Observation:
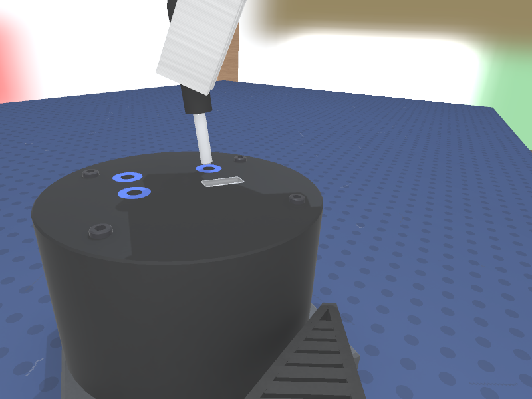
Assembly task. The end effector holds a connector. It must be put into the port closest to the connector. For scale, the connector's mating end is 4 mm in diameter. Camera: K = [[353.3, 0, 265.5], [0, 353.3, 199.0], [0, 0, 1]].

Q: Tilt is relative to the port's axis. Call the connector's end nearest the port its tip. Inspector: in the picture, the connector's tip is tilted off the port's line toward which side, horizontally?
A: Right
